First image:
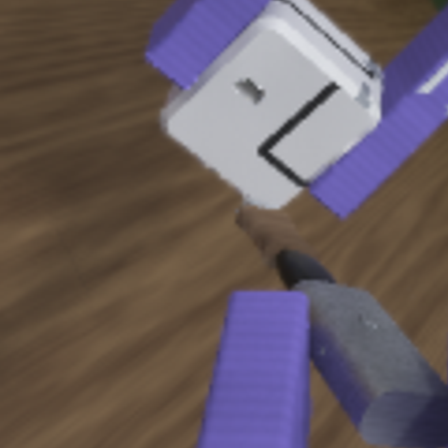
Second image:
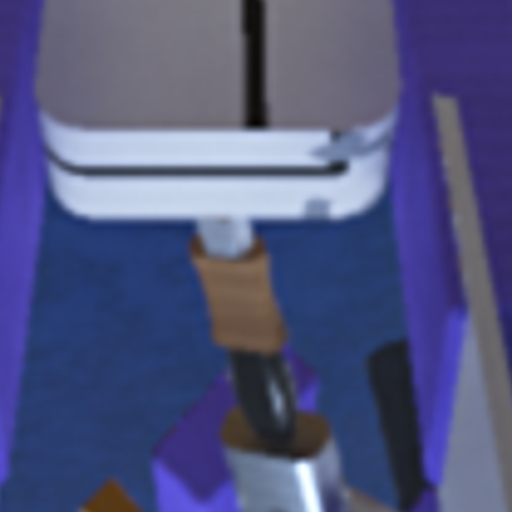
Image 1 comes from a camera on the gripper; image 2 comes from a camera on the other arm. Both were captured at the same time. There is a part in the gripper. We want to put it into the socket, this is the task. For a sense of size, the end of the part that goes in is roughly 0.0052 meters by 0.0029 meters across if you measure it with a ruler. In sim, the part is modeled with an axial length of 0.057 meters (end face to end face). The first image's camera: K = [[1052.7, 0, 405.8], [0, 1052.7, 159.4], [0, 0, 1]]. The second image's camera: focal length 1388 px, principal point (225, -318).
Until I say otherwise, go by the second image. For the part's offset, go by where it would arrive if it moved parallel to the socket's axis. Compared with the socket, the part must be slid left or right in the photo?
Left
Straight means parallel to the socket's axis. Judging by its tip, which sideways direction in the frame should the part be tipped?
Right
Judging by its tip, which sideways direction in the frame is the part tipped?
Left
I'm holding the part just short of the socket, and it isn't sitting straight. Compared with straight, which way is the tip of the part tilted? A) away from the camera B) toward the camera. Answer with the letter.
A
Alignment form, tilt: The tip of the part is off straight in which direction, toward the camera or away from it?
The tip is off straight by 24.2° away from the camera.
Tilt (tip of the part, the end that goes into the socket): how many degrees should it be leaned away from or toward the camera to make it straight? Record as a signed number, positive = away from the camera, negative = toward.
-24.2°
